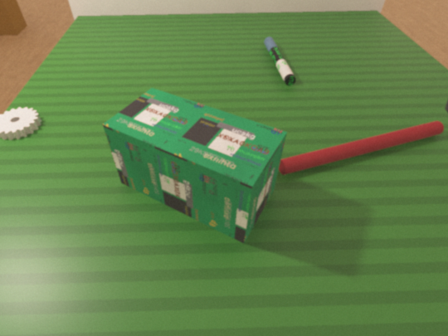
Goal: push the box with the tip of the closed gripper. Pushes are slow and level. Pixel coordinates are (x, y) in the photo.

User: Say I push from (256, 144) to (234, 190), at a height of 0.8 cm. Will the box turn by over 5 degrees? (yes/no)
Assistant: yes
